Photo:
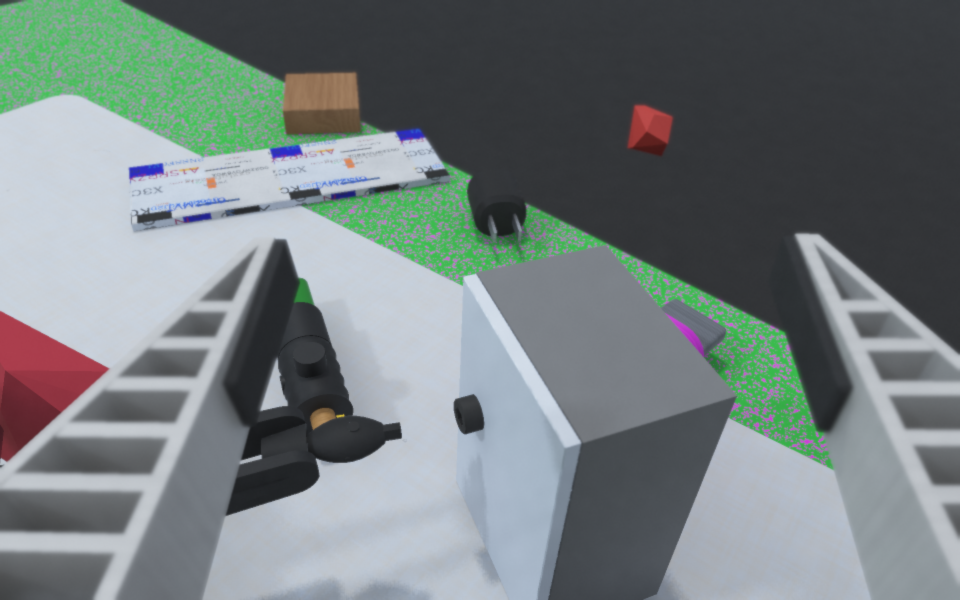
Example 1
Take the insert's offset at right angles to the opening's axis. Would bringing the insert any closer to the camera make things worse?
Yes

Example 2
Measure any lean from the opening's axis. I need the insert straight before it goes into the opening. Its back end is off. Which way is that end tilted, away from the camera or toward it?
Away from the camera.

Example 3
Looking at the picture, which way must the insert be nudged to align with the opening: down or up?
Down

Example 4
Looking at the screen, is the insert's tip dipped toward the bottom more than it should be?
Yes
